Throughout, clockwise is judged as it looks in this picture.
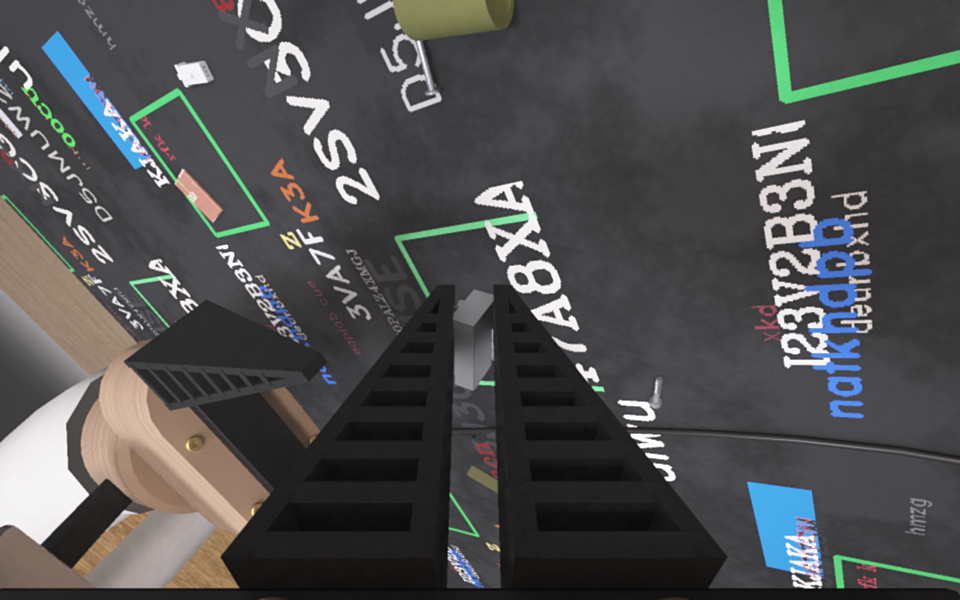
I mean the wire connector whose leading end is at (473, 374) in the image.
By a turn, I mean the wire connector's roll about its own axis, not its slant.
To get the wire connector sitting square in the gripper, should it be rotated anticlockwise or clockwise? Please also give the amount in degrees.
anticlockwise, 26°
